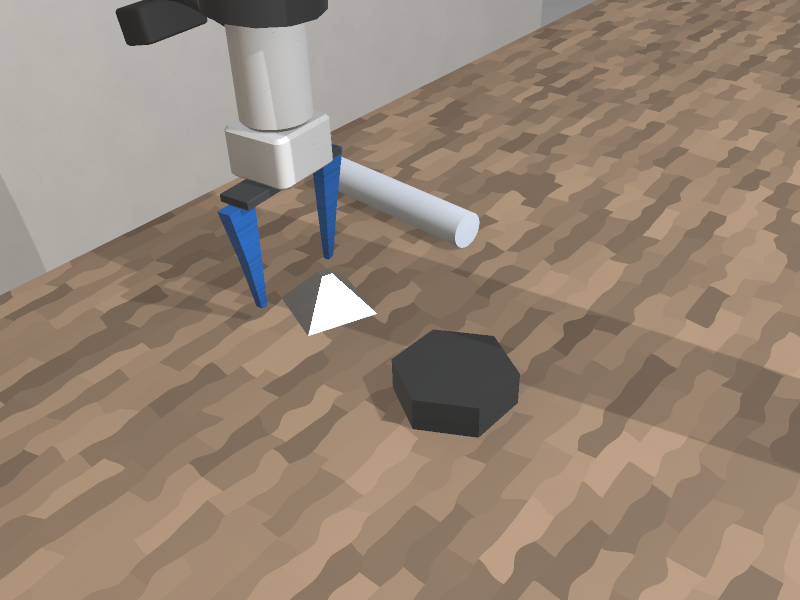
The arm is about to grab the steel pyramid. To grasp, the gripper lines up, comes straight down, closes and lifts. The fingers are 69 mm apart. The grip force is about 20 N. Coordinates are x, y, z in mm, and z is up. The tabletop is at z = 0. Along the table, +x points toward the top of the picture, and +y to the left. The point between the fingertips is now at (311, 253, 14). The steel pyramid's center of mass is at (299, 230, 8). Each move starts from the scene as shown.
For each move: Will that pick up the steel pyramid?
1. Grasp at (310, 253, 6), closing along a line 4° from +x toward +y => No.
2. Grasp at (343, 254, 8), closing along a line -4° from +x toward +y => No.
